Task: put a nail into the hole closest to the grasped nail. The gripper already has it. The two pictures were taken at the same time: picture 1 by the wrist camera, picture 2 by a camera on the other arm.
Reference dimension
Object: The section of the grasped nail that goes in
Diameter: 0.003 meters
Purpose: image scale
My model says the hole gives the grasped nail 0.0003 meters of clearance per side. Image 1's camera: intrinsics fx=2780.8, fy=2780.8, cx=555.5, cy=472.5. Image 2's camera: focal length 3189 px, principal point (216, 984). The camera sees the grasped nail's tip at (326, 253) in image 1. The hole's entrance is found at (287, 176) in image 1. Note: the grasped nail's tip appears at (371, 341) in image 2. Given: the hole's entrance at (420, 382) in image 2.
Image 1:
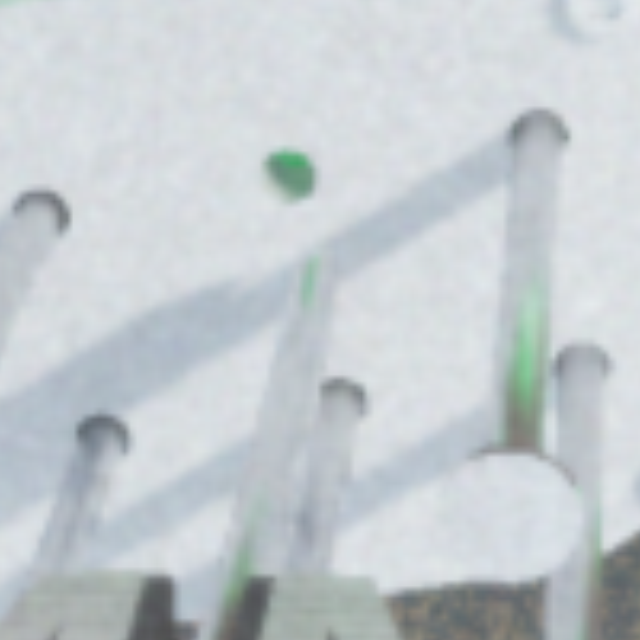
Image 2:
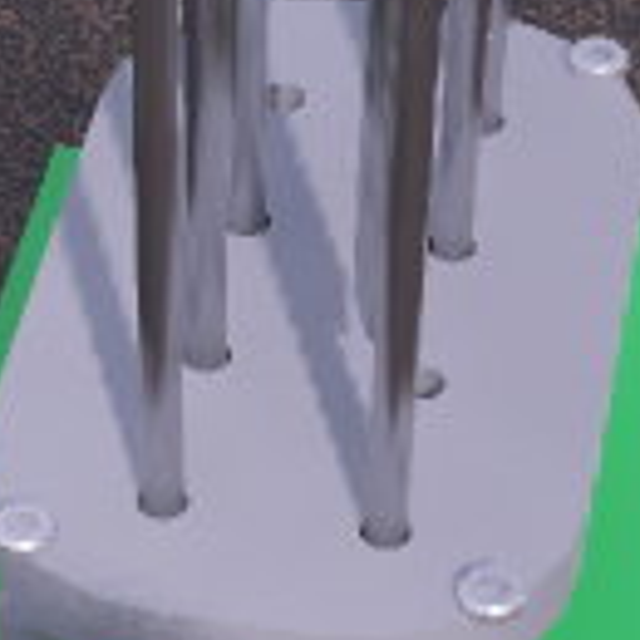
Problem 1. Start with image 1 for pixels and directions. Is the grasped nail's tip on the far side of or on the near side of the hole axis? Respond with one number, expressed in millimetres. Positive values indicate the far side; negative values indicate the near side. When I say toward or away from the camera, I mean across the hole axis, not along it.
2.1
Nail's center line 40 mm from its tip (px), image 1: (248, 565)
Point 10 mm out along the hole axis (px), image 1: (269, 236)
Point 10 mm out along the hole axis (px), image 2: (427, 274)
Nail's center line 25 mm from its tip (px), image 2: (386, 44)
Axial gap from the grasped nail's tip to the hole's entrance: 5.2 mm
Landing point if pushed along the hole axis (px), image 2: (368, 396)
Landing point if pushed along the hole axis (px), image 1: (333, 221)
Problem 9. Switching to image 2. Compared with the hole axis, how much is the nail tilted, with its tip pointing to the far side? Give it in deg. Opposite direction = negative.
0
